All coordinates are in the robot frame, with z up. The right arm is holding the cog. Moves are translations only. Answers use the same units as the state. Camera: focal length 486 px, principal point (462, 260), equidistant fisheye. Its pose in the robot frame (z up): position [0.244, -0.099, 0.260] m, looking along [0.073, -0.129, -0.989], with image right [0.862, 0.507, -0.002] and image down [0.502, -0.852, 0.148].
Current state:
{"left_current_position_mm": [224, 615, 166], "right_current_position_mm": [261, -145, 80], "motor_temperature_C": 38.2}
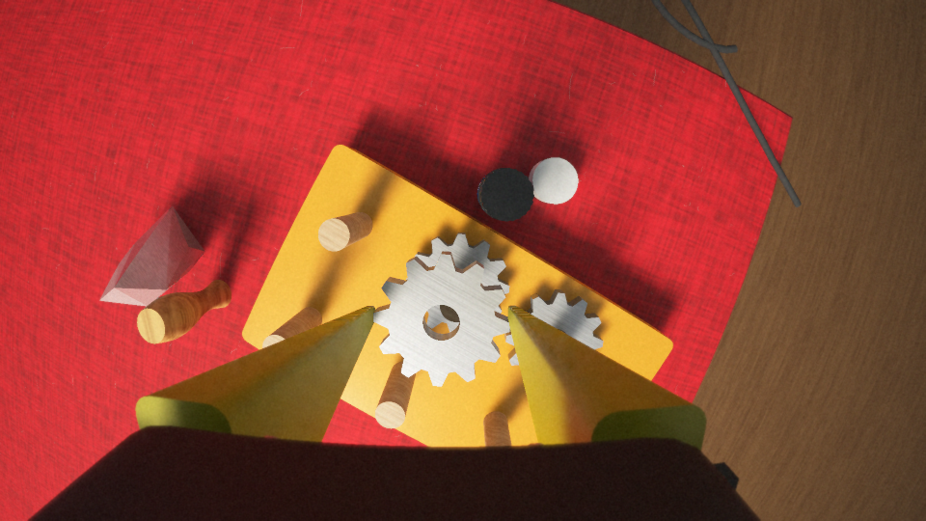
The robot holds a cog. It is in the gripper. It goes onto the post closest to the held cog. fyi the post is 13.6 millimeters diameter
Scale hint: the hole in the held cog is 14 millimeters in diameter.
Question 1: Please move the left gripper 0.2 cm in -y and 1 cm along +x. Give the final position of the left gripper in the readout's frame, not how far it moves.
[234, 613, 166]

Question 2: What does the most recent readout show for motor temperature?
38.2 C
